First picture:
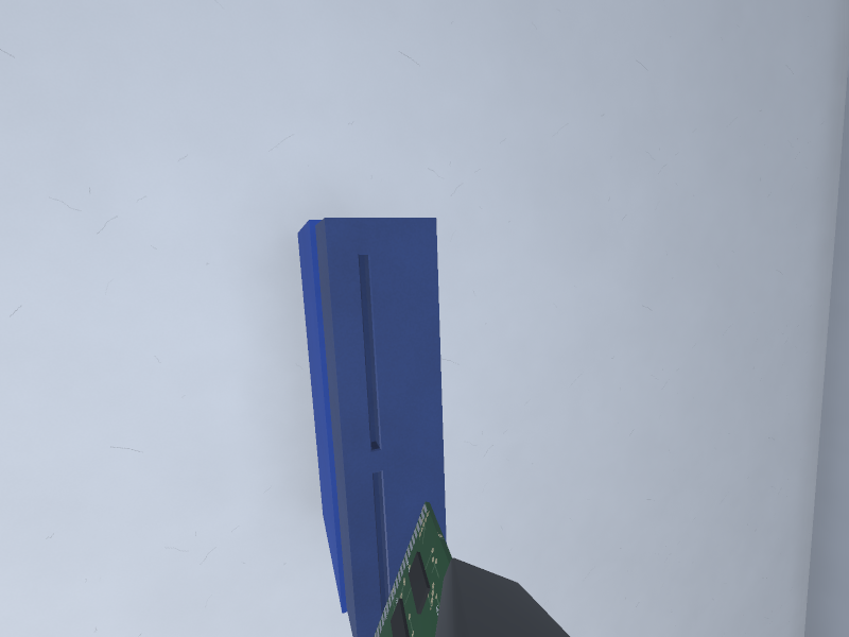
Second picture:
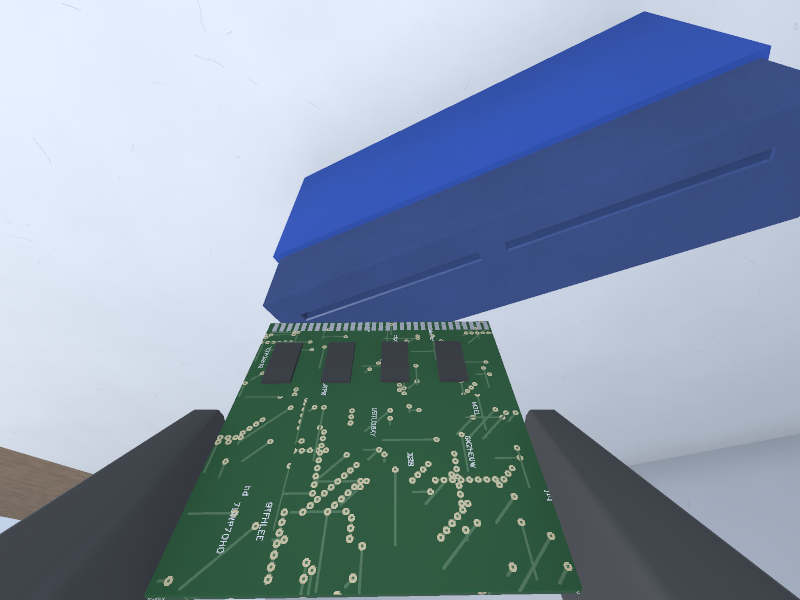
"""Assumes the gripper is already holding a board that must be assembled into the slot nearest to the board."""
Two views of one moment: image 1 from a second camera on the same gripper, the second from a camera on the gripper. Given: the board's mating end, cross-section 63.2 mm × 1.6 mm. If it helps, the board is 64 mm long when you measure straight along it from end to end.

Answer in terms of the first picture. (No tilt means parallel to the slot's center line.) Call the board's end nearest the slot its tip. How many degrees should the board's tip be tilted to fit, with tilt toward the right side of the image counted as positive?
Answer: -8°

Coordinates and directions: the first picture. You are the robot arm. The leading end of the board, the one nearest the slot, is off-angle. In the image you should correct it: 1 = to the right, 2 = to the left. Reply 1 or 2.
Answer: 2

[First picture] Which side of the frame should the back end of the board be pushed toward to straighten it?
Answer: Right

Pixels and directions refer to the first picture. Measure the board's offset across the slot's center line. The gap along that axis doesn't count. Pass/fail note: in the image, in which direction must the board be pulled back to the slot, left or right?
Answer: Right

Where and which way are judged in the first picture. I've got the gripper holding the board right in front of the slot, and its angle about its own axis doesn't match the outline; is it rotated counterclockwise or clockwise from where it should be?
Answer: It's rotated 25° clockwise from where it should be.

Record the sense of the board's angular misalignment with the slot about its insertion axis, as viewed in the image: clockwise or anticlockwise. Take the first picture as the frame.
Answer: clockwise

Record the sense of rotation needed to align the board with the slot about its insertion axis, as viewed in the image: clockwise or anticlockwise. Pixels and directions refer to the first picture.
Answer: anticlockwise

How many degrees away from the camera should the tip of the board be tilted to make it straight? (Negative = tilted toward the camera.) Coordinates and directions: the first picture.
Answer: -7°

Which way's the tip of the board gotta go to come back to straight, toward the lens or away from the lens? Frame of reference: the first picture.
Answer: Toward

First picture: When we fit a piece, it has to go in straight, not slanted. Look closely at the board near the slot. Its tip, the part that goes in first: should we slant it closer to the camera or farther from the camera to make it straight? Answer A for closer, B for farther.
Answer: A
